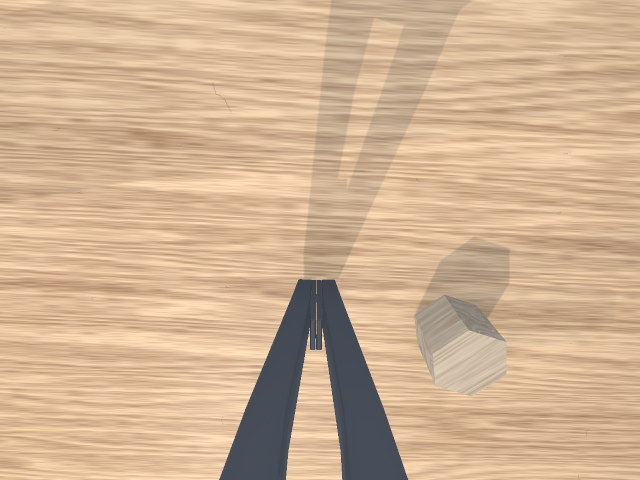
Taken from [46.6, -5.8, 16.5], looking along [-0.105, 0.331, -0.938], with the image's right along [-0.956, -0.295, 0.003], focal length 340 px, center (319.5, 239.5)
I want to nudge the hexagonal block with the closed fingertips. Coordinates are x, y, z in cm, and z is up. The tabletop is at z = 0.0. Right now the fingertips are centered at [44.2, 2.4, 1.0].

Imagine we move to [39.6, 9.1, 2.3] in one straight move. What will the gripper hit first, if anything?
Nothing
